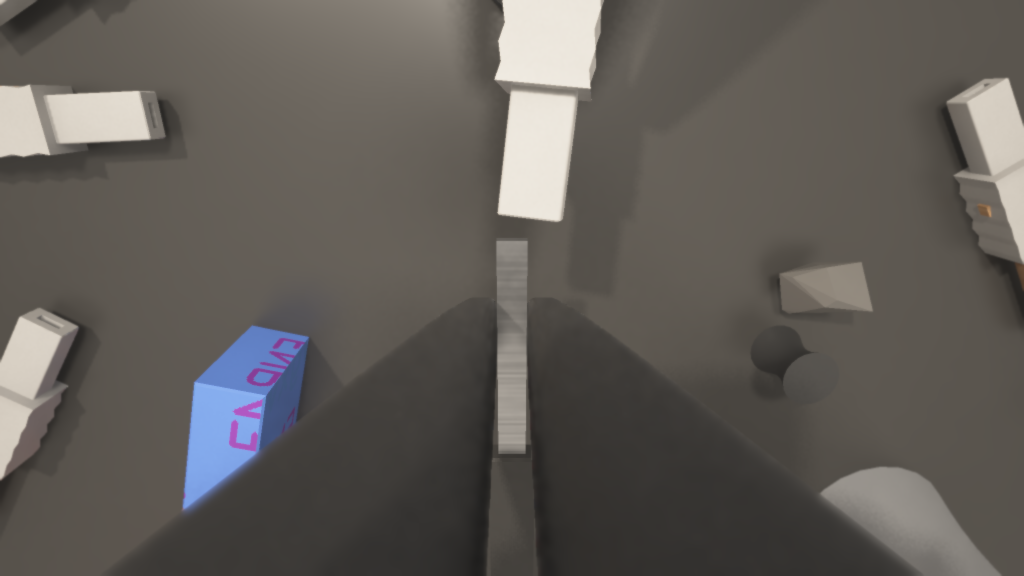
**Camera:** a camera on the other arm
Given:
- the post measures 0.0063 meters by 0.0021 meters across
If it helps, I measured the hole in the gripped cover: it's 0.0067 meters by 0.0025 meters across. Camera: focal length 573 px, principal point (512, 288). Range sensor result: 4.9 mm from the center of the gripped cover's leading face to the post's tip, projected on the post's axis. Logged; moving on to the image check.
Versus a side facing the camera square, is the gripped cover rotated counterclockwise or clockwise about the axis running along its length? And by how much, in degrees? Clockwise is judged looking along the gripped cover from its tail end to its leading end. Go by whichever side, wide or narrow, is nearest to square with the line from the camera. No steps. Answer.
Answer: clockwise, 6 degrees
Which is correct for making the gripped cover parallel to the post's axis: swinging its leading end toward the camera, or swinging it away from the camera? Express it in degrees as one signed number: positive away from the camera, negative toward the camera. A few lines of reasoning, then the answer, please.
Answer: If it were straight, the gripped cover would be seen about 77° from end-on
It's seen about 87° from end-on
Its tail end leans 87 - 77 = 10° away from the camera, so its leading end points toward the camera
Answer: 10
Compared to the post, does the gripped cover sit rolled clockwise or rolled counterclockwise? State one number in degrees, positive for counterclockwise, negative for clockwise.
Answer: -9
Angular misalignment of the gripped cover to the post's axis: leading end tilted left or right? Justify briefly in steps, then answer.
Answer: Leading end at (530, 217)
30 mm back along its center line: (549, 58)
If it were straight, that would be at (532, 54)
The difference has a component of 17.8 px right
At about 5.42 px/mm, that's 17.8 / 5.42 = 3.3 mm
Its tail end leans asin(3.3 / 30) = 6° that way, so its leading end points left
Answer: left
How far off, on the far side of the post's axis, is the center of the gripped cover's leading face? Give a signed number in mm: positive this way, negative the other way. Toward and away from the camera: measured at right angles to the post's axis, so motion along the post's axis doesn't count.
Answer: -1.4
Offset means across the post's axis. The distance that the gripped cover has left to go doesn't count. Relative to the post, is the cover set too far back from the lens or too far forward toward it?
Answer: Too far forward toward the lens, 1.4 mm.
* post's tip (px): (511, 239)
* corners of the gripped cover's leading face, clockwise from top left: (496, 214), (503, 213), (562, 220), (560, 222)
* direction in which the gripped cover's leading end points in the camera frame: [-0.11, 0.98, 0.18]
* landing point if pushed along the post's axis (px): (530, 241)
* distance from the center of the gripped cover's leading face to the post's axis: 4.0 mm
